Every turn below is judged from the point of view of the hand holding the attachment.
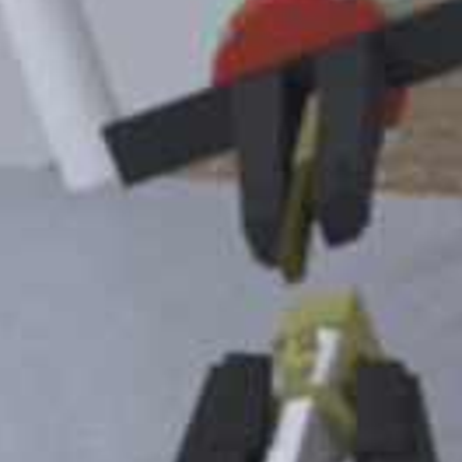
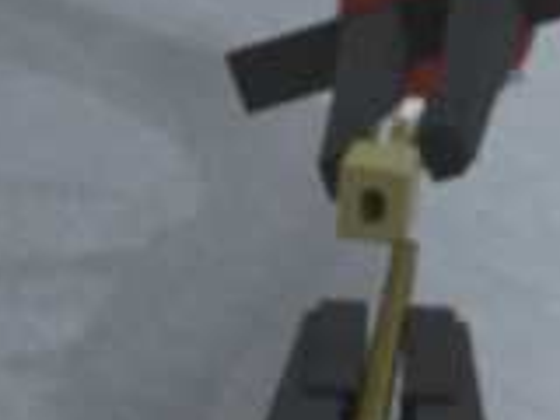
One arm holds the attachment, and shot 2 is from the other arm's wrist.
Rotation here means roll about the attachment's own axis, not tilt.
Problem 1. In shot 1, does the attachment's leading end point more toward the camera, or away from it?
away

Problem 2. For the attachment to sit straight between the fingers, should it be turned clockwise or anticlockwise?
clockwise
